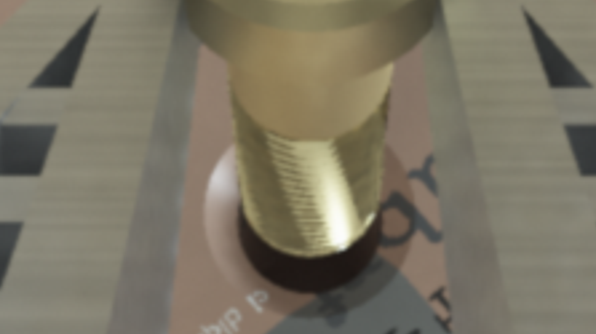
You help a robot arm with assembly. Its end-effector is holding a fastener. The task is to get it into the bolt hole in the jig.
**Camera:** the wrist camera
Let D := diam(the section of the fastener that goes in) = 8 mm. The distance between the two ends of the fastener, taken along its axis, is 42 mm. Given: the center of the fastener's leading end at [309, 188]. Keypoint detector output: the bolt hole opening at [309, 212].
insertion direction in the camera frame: [0.00, 0.46, 0.89]

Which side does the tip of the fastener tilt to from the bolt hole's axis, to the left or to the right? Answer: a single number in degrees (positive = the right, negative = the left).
0

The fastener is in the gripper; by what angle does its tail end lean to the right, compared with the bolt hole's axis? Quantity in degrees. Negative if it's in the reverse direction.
0
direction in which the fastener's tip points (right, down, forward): [0.00, 0.46, 0.89]
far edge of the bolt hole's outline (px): [309, 141]
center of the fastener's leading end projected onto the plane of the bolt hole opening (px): [309, 211]
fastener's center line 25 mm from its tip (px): [310, 29]
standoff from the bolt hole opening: 0.005 m
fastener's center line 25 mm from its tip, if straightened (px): [308, 29]

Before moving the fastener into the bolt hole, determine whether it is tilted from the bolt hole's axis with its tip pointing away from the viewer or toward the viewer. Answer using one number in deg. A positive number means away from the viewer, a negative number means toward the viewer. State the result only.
0
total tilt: 0°
